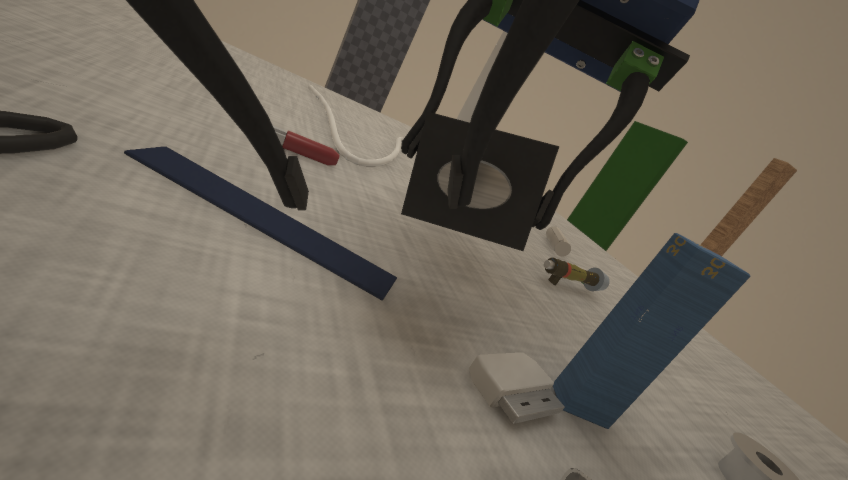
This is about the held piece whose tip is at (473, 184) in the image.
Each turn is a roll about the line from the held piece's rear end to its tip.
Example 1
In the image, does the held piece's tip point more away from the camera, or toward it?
Toward
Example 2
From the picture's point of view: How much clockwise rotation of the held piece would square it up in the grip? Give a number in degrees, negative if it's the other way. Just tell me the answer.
13
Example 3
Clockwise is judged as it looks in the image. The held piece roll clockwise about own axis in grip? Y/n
No
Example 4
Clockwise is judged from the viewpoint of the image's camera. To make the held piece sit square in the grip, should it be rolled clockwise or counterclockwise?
Clockwise
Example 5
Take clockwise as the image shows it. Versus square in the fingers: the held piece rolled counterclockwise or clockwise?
Counterclockwise
